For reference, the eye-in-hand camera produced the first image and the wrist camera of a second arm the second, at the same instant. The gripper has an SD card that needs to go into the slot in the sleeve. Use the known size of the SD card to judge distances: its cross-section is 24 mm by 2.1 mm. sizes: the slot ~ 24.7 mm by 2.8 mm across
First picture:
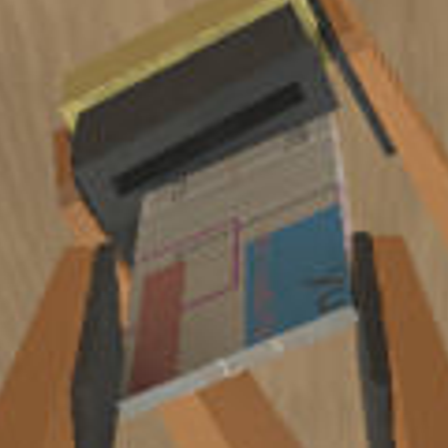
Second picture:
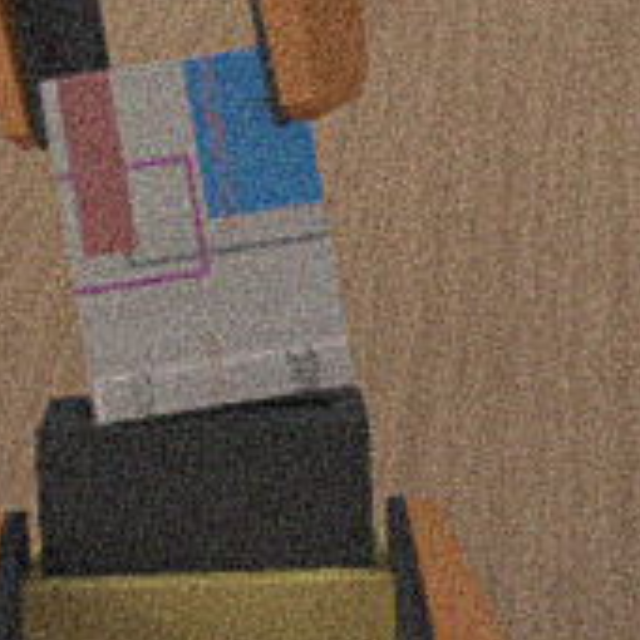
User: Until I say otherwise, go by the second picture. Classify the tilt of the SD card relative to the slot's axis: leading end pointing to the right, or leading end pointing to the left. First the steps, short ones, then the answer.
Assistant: Leading end at [225, 401]
30 mm back along its center line: [172, 82]
If it were straight, that would be at [212, 77]
The difference has a component of 40.4 px to the left
At about 10.81 px/mm, that's 40.4 / 10.81 = 3.7 mm
Its back end leans asin(3.7 / 30) = 7° that way, so its leading end points to the right
Answer: Right
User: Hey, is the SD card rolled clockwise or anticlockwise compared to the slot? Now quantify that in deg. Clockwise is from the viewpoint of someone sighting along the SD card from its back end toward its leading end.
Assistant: Clockwise, 1°
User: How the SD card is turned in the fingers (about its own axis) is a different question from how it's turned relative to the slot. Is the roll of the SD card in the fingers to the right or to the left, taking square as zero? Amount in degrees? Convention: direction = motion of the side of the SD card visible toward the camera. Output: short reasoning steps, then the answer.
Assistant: Across its leading end, its midline runs from [98, 421] to [353, 380]
Square in the fingers, that would run from [114, 401] to [347, 400]
So it's rolled about 23° to the right
Answer: Right, 23°
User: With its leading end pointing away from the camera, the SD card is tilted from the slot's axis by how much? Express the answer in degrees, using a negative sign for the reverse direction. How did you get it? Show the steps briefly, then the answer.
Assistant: If it were straight, the SD card would be seen about 70° from end-on
It's seen about 71° from end-on
Its back end leans 71 - 70 = 1° further from the camera, so its leading end points nearer to the camera
Answer: -1
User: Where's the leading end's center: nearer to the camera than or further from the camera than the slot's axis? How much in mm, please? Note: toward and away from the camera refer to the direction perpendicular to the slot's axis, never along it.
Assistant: Nearer, 3.5 mm
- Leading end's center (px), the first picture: [240, 161]
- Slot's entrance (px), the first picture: [207, 139]
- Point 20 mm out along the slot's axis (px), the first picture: [223, 238]
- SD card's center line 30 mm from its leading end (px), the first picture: [237, 347]
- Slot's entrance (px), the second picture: [203, 406]
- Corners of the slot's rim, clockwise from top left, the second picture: [76, 405], [331, 396], [333, 406], [72, 416]
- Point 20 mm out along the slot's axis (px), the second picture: [194, 196]
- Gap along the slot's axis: 1.6 mm
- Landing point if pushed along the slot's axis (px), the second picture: [226, 418]
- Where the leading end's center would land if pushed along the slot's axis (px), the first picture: [238, 154]
